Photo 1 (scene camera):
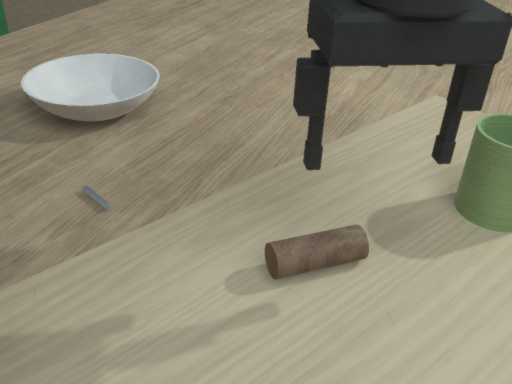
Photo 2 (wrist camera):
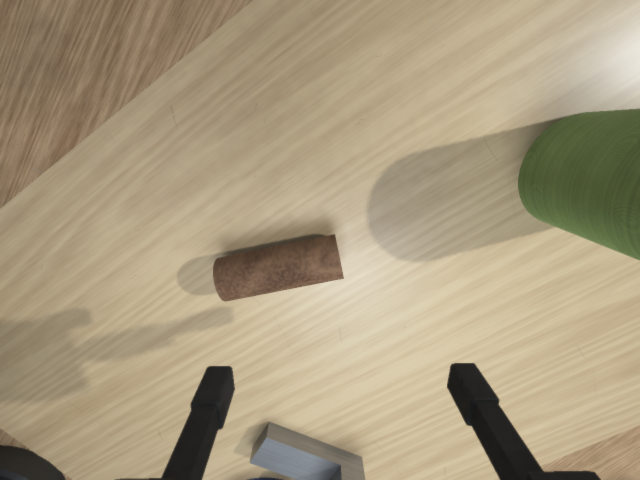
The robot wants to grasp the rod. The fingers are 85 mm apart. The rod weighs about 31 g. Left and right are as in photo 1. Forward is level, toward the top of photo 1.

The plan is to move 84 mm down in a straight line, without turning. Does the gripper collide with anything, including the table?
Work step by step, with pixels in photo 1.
Path of the gripper's tip: (377, 162) to (359, 253)
Height above the table: 100 mm to 16 mm
After 72 mm, a finger hits the rod at (295, 242).
Answer: Yes
